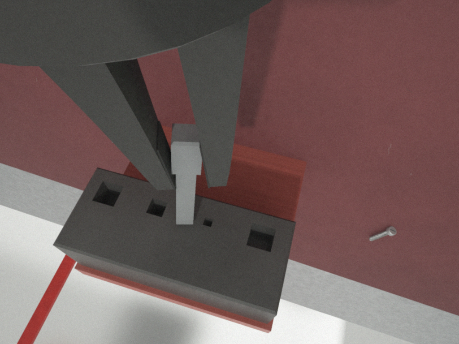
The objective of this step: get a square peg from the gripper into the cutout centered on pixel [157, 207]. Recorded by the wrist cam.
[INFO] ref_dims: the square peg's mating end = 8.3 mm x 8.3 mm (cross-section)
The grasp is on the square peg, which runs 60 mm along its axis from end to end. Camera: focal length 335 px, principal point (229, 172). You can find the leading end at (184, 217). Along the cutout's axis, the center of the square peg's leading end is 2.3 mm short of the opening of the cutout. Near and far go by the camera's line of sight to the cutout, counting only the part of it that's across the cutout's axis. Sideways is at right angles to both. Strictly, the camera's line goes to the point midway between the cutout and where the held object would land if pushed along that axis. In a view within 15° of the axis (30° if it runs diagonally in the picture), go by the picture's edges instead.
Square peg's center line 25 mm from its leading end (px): (185, 188)
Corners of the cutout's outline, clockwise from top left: (152, 197), (168, 202), (161, 217), (145, 212)
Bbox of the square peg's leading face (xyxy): [177, 211, 192, 224]
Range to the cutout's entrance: 18.1 cm
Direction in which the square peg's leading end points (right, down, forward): [-0.12, 0.64, 0.76]
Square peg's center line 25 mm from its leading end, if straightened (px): (179, 196)
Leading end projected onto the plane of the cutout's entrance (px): (185, 219)
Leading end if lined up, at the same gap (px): (156, 205)
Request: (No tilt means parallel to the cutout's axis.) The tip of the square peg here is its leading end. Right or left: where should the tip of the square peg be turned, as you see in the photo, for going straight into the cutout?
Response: right
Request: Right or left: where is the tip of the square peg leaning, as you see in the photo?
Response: left
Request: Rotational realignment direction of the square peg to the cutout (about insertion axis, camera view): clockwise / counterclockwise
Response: clockwise
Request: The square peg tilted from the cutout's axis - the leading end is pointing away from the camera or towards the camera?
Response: Towards
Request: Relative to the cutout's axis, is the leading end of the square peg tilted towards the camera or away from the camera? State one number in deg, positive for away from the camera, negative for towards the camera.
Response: -7
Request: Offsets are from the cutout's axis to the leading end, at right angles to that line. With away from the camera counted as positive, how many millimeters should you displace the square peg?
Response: 11.9 mm
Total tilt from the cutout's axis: 12 degrees
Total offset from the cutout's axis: 16.6 mm
